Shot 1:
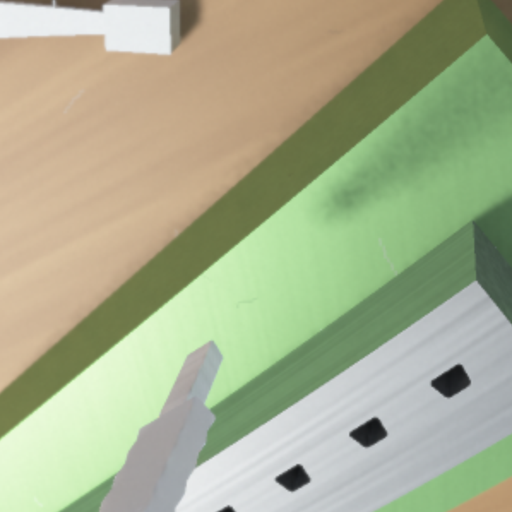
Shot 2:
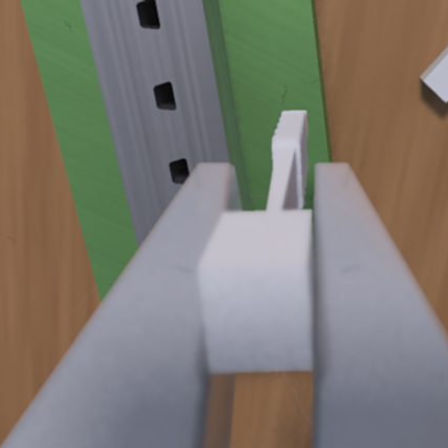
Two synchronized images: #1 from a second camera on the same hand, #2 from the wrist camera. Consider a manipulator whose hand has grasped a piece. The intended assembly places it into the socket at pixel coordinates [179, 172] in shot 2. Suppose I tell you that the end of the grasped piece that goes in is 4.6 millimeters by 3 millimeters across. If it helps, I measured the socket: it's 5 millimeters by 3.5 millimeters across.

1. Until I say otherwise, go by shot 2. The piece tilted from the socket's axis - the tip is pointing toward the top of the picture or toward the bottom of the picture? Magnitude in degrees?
0°
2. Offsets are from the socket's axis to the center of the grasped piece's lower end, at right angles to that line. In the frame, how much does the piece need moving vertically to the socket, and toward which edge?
9.6 mm, toward the bottom edge
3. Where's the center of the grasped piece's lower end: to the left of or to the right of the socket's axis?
Right
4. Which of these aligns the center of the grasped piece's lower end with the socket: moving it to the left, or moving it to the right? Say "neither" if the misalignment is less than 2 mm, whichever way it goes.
Left
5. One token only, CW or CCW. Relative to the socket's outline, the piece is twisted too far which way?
CW
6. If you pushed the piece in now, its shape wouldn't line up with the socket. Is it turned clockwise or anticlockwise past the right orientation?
It's turned clockwise past it.
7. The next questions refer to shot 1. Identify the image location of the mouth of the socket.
[369, 433]
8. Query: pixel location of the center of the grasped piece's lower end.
[206, 355]
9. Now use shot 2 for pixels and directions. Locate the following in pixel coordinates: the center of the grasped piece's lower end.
[298, 123]
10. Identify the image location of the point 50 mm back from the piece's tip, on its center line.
[278, 218]
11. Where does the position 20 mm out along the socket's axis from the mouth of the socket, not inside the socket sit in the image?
[152, 205]
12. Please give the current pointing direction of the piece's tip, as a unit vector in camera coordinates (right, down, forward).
[0.00, -0.37, 0.93]
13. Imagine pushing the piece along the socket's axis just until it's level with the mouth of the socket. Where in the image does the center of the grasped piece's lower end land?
[299, 119]
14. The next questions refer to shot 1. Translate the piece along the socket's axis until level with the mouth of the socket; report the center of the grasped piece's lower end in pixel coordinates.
[213, 338]
